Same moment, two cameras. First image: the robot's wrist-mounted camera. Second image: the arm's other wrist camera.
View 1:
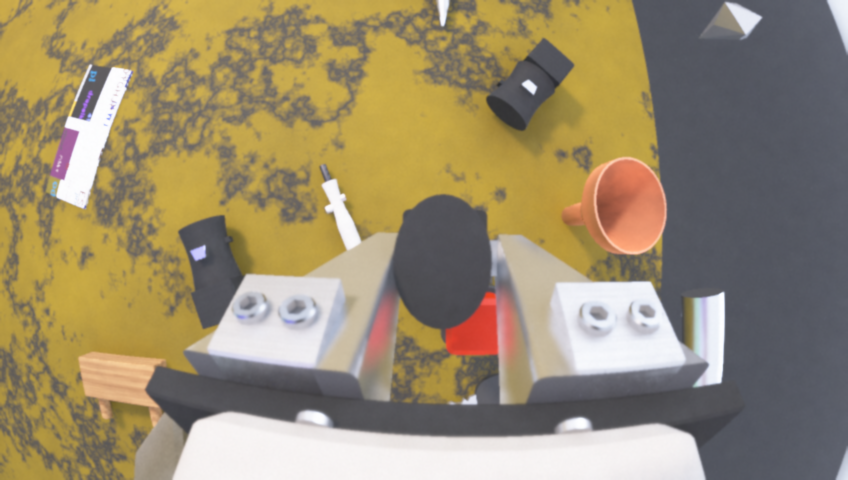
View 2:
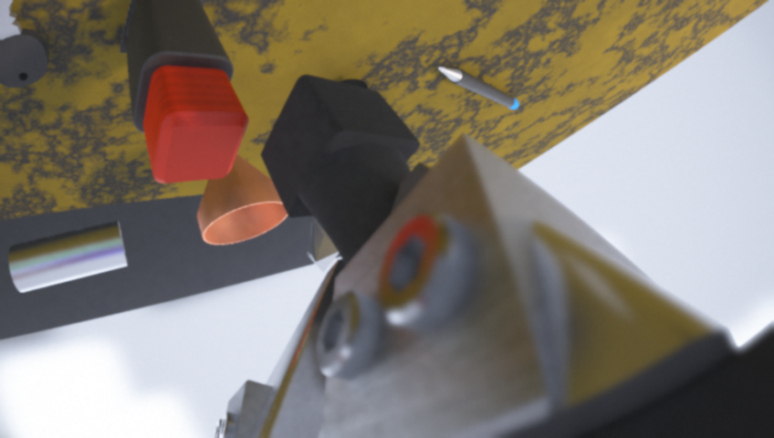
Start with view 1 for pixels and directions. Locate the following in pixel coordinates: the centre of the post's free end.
(475, 328)

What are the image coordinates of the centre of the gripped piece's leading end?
(445, 248)

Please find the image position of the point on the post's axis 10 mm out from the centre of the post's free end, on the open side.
(477, 334)

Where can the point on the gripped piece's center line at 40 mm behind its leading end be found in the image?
(443, 259)

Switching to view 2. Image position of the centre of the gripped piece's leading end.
(320, 122)

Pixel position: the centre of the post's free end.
(202, 154)

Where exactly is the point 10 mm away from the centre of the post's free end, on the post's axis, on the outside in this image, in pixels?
(215, 189)

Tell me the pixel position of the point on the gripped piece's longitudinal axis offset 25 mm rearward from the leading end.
(371, 203)

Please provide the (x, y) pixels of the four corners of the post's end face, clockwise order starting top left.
(173, 126), (244, 126), (225, 178), (163, 183)

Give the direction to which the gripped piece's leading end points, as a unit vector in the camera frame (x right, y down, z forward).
[-0.50, -0.78, 0.38]

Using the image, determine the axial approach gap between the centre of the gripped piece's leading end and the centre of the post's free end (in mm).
1 mm

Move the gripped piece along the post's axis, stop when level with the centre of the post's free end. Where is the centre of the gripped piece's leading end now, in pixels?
(318, 120)

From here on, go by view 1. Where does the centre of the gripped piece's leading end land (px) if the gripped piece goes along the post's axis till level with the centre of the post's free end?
(445, 248)

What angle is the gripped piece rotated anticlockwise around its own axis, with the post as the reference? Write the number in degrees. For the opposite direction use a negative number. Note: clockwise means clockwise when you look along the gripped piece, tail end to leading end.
-1

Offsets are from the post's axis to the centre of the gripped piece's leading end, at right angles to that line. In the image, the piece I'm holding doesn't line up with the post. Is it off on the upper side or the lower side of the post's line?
upper

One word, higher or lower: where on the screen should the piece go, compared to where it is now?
lower

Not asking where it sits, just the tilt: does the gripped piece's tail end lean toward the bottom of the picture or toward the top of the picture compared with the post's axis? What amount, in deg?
down, 4°

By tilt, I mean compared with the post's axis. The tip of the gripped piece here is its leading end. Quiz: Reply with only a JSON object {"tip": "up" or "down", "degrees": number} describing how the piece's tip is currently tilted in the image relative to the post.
{"tip": "up", "degrees": 4}

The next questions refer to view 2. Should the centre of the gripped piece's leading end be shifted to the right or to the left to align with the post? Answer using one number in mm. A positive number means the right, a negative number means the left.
-26

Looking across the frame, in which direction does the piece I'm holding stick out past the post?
To the right.
